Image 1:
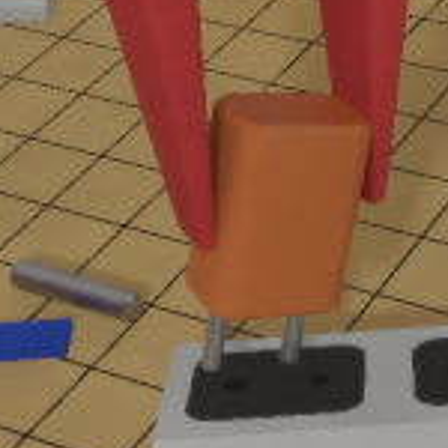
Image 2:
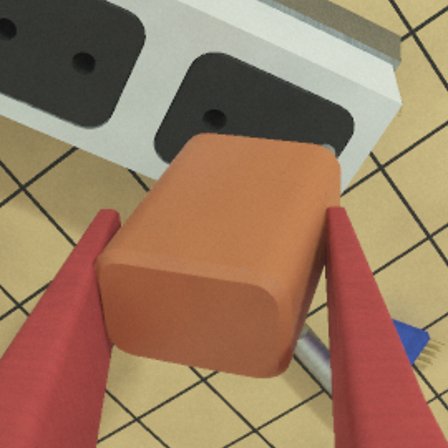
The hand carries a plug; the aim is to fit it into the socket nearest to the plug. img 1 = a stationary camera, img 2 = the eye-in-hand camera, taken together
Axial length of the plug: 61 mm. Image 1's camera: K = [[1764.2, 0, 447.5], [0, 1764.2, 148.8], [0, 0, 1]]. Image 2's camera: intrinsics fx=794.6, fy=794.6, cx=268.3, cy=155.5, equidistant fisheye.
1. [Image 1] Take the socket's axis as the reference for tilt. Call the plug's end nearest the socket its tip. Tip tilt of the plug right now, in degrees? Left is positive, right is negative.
+15°
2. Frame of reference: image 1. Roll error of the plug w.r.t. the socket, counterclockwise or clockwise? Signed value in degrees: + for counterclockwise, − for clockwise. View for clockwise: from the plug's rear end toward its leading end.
28
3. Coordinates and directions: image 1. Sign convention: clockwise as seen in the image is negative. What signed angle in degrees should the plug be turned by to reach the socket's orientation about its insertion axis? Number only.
-28
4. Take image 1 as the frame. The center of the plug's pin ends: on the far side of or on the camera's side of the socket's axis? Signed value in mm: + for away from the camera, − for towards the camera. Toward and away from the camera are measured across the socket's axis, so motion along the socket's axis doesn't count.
-4.0
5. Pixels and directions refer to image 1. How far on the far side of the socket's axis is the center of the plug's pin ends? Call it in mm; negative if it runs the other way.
-4.0
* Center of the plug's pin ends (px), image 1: (250, 363)
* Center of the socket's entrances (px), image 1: (277, 381)
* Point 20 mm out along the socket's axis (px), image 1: (268, 302)
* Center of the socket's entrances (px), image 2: (252, 136)
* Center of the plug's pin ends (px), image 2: (282, 147)
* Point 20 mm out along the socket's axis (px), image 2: (249, 188)
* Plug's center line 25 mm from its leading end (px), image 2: (251, 204)
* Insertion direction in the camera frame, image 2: [0.02, -0.55, 0.84]
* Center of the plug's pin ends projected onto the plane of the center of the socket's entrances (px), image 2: (282, 129)
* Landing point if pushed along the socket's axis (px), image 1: (253, 393)
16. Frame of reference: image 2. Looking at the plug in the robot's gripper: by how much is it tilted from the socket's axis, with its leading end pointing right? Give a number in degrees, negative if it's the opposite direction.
14
